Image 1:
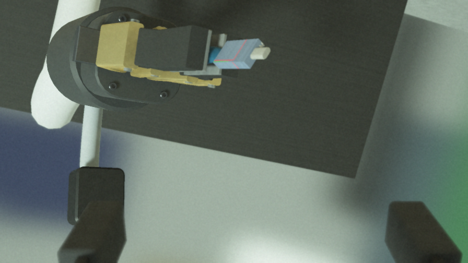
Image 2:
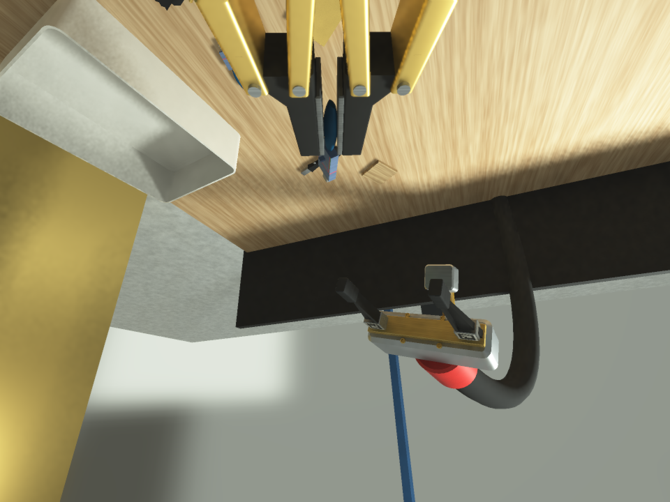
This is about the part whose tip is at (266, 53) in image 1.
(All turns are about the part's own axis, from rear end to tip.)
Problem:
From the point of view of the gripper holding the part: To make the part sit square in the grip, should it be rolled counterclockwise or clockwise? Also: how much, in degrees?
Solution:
Clockwise, 28.2 deg

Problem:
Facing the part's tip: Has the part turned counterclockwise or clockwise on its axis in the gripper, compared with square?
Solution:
Clockwise
